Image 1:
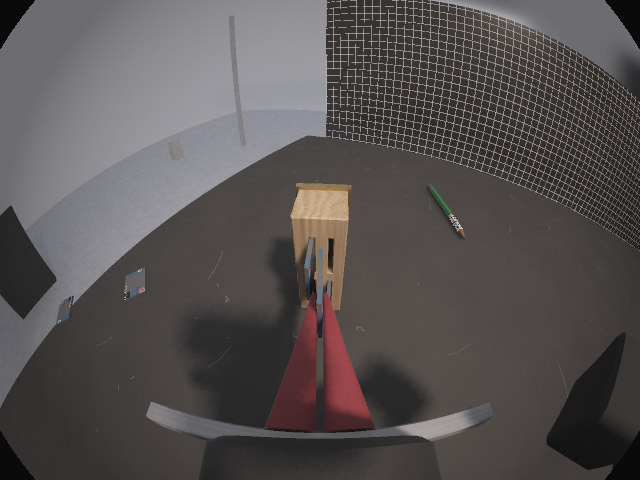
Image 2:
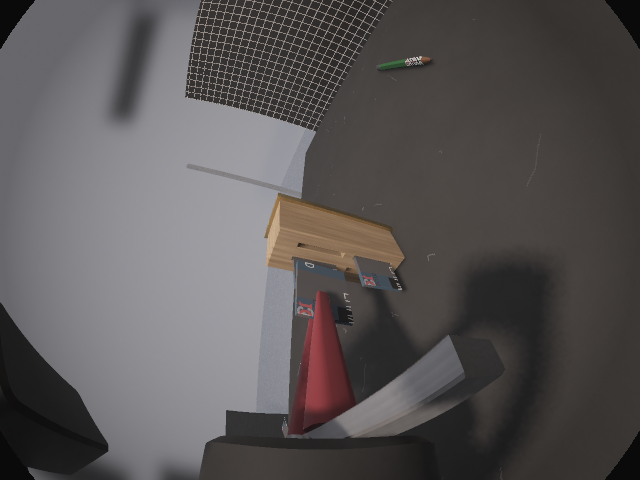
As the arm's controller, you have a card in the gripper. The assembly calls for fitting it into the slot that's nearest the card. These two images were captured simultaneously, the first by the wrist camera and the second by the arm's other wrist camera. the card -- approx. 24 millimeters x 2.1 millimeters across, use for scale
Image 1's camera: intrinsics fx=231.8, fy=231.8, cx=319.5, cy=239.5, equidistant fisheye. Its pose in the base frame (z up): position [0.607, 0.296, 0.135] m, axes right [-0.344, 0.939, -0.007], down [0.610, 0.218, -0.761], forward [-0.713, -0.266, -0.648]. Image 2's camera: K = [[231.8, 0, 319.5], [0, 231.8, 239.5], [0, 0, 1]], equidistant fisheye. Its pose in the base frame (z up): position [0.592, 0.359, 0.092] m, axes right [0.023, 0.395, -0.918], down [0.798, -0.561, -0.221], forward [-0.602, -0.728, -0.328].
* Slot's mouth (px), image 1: (330, 257)
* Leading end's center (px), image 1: (320, 268)
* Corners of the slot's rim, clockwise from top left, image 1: (328, 238), (333, 239), (332, 273), (327, 272)
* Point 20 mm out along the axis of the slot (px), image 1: (327, 288)
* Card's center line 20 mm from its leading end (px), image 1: (320, 299)
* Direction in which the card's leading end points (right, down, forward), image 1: [0.02, -0.57, 0.82]
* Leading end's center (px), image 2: (320, 267)
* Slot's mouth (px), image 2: (321, 250)
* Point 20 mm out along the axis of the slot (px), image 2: (327, 280)
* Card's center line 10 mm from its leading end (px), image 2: (321, 281)
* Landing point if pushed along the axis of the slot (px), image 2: (318, 256)
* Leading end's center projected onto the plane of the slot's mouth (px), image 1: (322, 256)
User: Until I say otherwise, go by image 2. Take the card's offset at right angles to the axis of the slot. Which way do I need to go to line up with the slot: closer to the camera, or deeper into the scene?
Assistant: Closer to the camera.
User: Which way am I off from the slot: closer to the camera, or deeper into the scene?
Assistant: Deeper into the scene.
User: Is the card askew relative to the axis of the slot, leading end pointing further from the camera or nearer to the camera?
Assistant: Further
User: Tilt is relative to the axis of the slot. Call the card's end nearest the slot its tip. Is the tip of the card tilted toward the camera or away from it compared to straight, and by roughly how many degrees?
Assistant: Away from the camera, 6.1°
